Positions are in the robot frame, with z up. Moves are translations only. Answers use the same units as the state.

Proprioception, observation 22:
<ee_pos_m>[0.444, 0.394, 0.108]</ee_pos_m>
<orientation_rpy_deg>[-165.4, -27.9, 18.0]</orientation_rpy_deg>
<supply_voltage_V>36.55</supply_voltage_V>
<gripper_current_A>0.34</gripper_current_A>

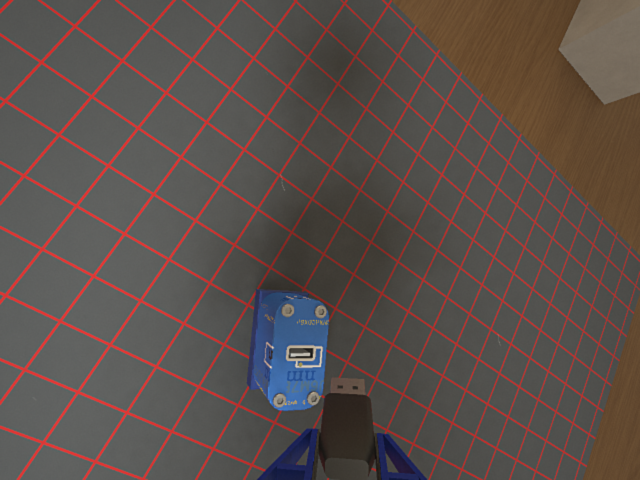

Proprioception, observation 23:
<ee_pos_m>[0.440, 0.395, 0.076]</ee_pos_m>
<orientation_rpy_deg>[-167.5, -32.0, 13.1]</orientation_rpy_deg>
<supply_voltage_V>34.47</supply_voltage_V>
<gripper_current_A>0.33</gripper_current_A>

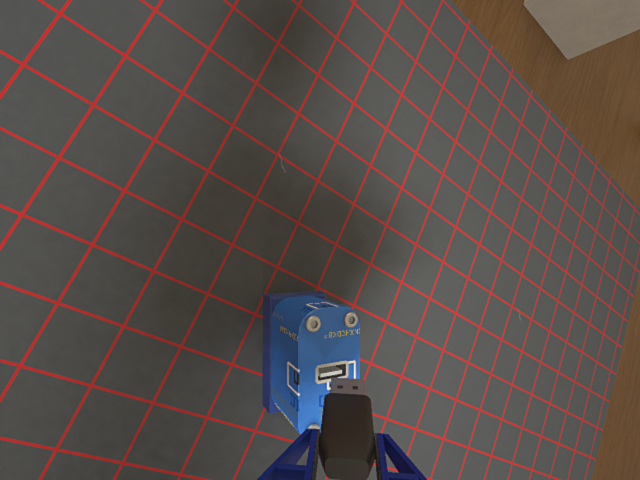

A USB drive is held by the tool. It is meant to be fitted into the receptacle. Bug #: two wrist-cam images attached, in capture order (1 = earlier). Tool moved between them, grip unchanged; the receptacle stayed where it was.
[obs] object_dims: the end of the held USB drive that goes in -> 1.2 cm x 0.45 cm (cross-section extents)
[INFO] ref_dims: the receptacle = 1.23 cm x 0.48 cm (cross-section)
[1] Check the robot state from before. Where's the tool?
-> [0.440, 0.395, 0.076]

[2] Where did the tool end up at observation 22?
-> [0.444, 0.394, 0.108]
